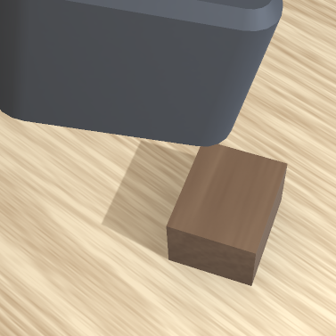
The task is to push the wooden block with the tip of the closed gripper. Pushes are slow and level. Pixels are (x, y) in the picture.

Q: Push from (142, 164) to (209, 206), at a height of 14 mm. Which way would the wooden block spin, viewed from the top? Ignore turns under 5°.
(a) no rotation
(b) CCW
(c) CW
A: a
